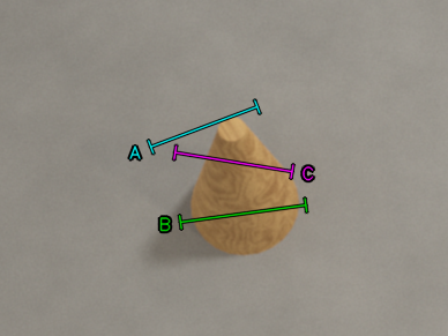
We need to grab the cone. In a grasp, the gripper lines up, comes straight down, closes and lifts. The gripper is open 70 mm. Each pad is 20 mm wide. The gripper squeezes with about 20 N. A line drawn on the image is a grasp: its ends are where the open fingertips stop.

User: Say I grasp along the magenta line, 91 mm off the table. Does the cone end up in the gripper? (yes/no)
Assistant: yes
